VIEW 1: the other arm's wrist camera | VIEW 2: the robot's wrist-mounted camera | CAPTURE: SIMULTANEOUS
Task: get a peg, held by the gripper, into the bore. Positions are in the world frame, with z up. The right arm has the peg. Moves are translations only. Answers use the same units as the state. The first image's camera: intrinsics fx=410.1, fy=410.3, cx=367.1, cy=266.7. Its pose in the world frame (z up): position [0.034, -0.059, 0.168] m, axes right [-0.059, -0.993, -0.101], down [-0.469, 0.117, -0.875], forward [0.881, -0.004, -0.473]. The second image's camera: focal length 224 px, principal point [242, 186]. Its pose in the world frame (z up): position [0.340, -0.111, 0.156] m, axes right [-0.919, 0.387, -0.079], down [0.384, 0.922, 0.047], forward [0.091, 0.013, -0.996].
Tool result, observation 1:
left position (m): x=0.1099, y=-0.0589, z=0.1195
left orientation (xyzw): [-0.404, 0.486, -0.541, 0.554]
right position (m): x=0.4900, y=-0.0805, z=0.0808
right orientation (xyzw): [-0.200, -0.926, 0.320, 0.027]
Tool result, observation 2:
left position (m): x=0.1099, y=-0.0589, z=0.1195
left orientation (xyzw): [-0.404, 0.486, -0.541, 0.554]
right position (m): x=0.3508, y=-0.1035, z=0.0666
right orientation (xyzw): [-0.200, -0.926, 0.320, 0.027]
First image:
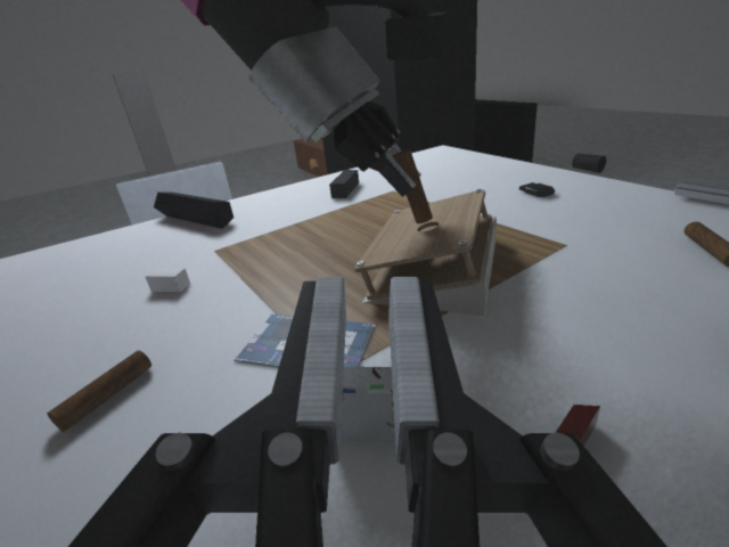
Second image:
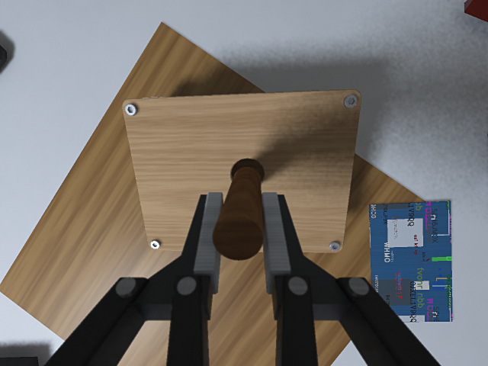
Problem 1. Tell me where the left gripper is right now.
x=0.1099, y=-0.0589, z=0.1195
